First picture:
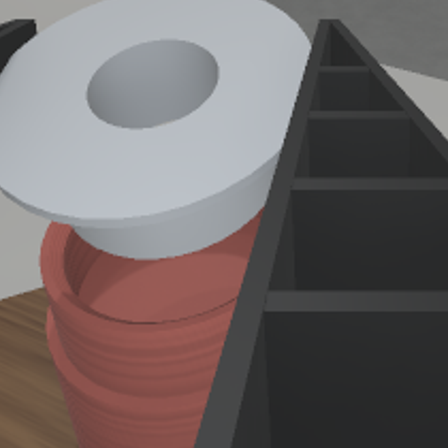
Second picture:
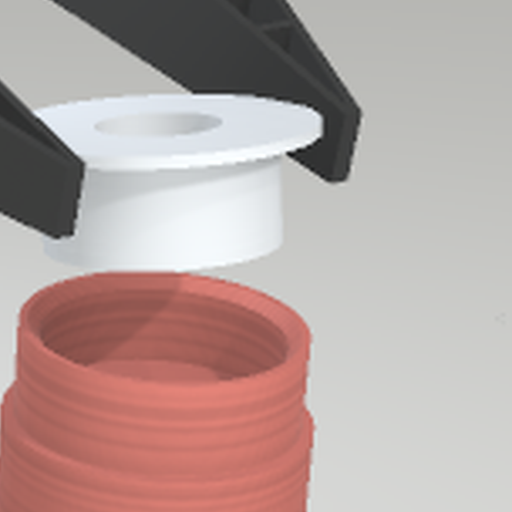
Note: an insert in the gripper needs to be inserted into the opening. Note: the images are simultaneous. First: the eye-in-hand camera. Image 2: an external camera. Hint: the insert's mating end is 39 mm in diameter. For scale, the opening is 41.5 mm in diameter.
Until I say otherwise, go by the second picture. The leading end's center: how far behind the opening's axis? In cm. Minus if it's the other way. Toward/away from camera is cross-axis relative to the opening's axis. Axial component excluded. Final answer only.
-0.05
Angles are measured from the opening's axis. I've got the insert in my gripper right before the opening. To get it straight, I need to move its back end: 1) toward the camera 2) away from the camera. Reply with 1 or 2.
1
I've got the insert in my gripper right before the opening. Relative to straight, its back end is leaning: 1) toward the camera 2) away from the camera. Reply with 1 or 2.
2
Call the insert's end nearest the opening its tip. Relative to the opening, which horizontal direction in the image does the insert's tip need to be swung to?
Left
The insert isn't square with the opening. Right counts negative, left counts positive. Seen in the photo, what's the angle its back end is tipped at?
7°
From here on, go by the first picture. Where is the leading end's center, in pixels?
(175, 161)
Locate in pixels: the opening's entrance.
(178, 222)
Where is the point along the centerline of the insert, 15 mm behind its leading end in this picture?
(159, 102)
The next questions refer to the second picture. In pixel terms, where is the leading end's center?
(162, 244)
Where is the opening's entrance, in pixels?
(164, 326)
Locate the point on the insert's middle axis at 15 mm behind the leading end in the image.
(159, 153)
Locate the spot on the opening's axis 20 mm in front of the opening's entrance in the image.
(174, 213)
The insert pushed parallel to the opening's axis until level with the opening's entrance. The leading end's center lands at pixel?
(156, 327)
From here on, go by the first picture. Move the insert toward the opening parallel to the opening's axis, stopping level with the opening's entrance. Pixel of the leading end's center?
(185, 223)
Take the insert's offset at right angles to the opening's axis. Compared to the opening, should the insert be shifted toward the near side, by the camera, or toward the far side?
Toward the far side, 0.9 mm.
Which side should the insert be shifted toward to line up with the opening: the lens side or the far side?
the far side
